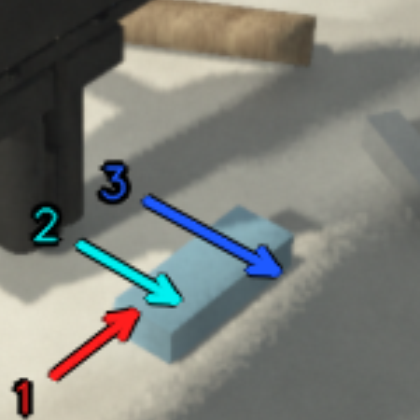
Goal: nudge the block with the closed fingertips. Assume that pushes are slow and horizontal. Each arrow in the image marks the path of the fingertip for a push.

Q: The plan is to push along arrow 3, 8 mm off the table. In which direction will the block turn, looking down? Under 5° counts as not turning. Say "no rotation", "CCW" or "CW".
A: CW
